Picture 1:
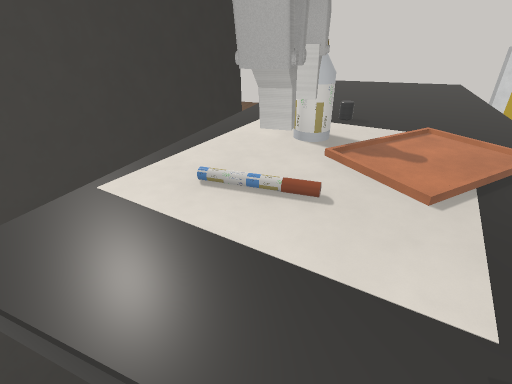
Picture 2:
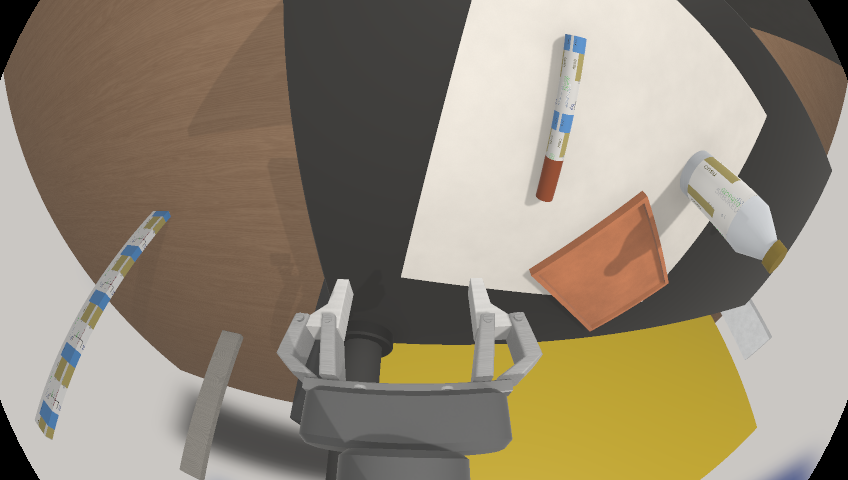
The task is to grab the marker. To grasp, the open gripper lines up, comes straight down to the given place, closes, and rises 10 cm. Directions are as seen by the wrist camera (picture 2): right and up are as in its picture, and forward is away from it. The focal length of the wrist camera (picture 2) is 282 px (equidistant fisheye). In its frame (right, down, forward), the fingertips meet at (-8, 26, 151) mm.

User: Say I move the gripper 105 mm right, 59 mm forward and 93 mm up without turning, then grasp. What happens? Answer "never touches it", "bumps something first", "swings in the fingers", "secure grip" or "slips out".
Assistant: secure grip

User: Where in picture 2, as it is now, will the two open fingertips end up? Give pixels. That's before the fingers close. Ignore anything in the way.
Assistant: (504, 155) and (575, 160)

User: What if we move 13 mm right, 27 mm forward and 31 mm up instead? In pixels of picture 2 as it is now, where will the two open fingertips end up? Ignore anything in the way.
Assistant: (381, 232) and (483, 230)

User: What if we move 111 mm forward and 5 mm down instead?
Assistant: (381, 273) and (450, 272)

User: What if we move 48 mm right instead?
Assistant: (438, 288) and (549, 283)

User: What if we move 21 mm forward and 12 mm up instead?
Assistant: (359, 263) and (463, 262)
